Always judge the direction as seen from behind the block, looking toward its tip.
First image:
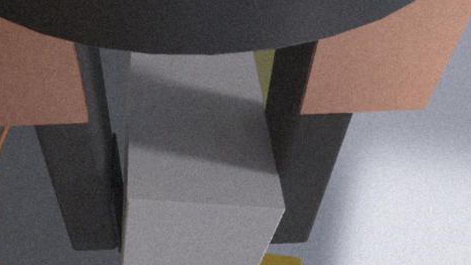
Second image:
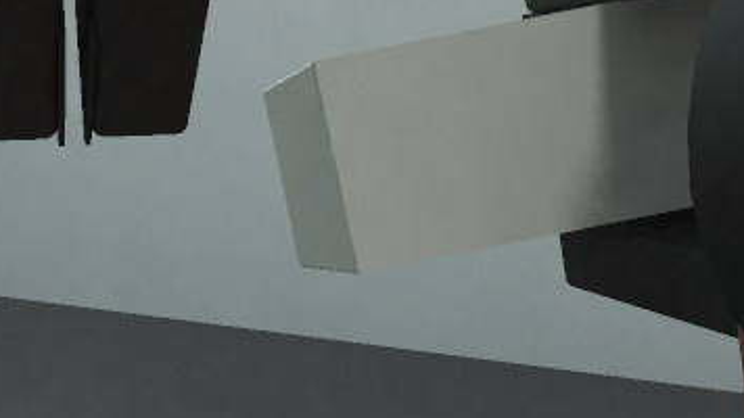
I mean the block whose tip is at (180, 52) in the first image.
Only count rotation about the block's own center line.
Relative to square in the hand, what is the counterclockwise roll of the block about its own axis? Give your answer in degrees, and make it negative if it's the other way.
-8

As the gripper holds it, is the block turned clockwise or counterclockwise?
clockwise
